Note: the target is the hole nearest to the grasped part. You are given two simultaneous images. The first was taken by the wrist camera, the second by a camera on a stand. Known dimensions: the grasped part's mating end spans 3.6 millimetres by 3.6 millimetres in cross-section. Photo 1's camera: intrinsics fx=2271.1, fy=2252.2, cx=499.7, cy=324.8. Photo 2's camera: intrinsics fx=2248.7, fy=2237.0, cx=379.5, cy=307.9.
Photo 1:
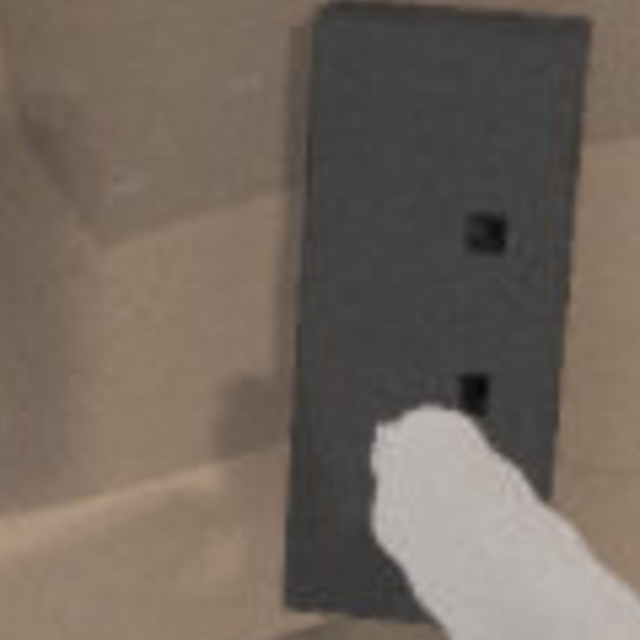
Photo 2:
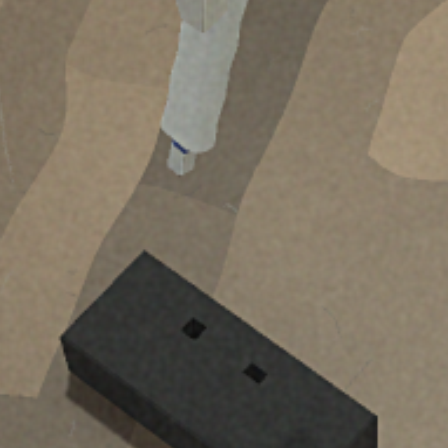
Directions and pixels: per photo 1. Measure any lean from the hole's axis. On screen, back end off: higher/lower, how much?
Lower, 2°
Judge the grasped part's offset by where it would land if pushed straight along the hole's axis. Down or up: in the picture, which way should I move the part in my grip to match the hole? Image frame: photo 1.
up
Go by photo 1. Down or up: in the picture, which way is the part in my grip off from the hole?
down
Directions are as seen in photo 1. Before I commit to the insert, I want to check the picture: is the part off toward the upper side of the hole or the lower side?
It's off toward the lower side in the picture.
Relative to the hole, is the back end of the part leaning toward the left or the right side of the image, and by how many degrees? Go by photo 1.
Toward the right side, 21 degrees
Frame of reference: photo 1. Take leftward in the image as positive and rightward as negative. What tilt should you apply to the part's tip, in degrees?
-21°
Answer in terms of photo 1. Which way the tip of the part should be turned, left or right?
It should be turned to the right.
